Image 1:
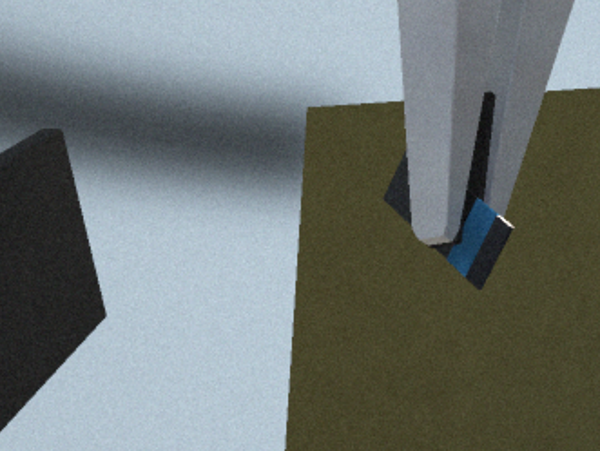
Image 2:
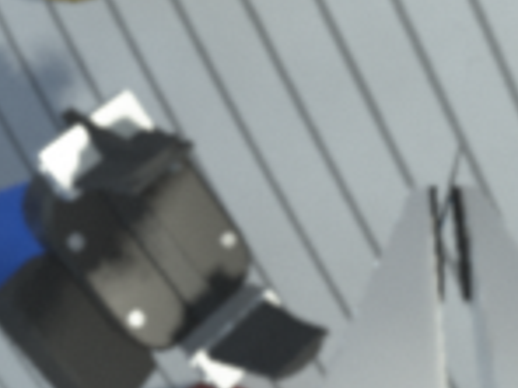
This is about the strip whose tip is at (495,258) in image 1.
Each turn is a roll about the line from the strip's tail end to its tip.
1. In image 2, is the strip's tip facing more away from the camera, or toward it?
Away

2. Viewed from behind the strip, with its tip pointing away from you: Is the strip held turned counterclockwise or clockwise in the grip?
Clockwise

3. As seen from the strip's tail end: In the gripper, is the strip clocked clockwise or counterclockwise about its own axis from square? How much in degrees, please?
Clockwise, 16 deg

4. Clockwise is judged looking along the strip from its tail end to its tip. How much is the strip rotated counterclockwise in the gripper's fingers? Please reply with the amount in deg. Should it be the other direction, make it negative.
-16
